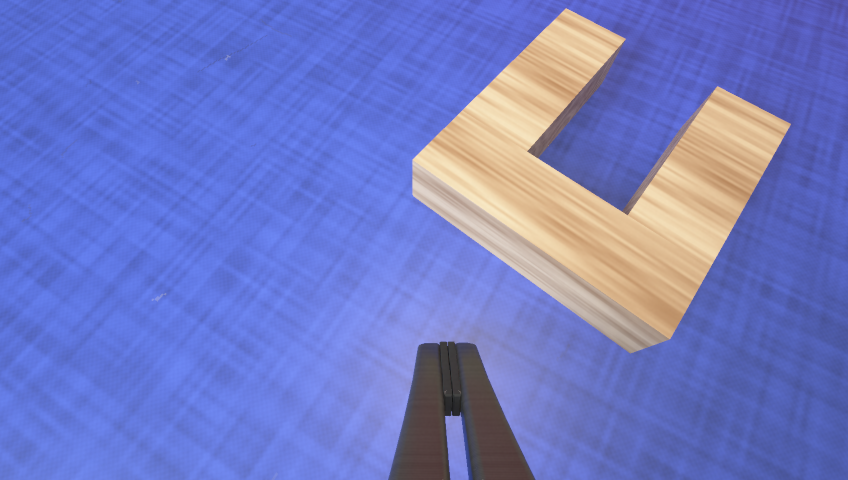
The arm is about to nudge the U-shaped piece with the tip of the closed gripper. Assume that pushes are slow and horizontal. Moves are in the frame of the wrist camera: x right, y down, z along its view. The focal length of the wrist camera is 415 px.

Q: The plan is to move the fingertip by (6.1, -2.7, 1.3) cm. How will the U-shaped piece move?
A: It slides, and turns counterclockwise by about 20° (seen from above).
